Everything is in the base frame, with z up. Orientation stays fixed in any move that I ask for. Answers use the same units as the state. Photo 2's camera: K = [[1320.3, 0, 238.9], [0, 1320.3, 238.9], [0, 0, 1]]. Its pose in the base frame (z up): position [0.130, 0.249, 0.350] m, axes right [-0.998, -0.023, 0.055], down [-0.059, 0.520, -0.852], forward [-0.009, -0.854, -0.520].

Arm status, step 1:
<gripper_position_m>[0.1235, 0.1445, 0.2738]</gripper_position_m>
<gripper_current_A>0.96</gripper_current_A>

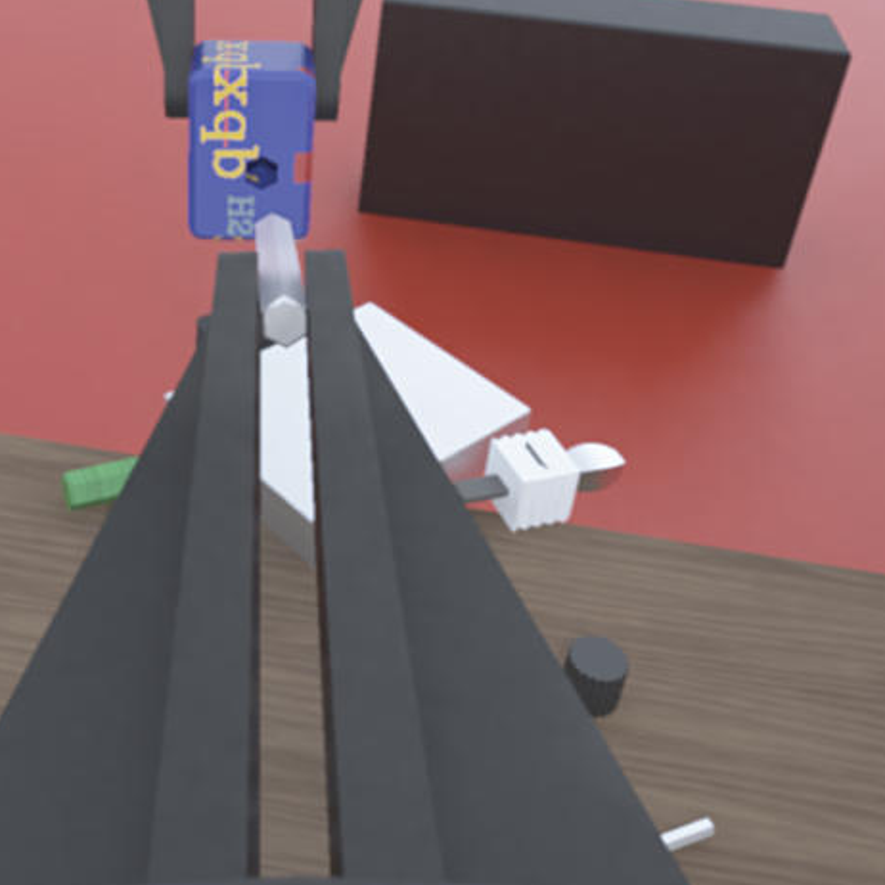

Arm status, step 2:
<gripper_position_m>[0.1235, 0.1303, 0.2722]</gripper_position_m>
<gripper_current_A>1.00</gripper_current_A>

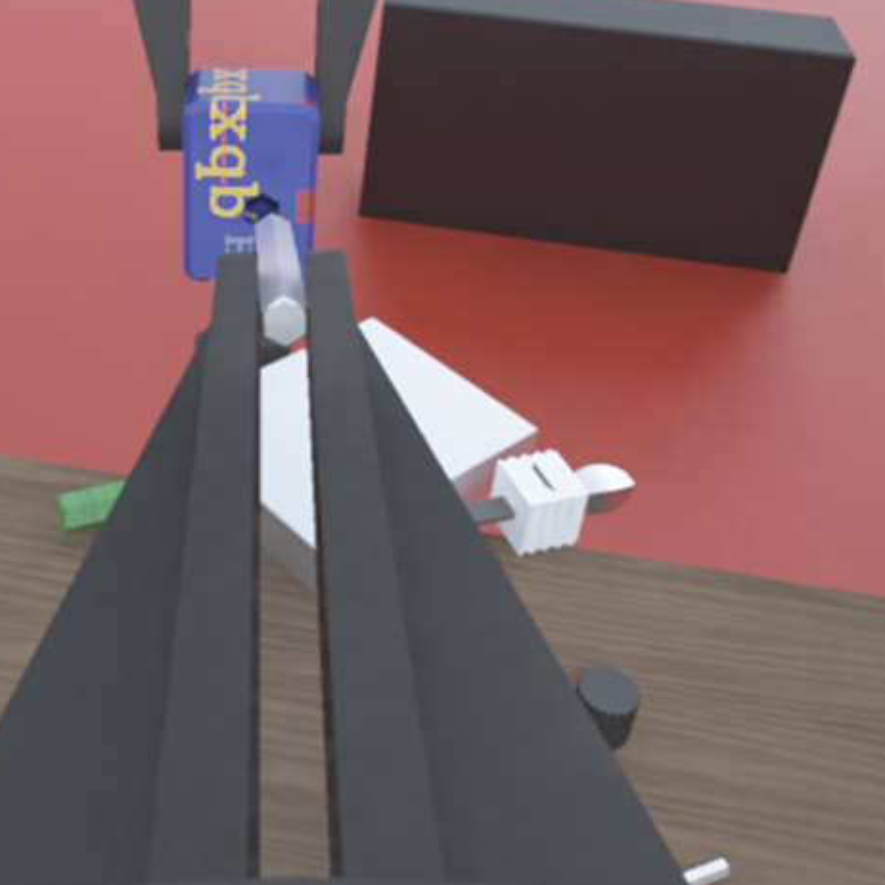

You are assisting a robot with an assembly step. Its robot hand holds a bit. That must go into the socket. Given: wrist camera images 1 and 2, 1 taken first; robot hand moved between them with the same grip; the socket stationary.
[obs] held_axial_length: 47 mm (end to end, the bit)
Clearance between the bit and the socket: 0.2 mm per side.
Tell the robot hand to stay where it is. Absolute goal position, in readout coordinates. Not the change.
[0.1235, 0.1303, 0.2722]

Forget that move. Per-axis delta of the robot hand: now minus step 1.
[0.0000, -0.0142, -0.0016]
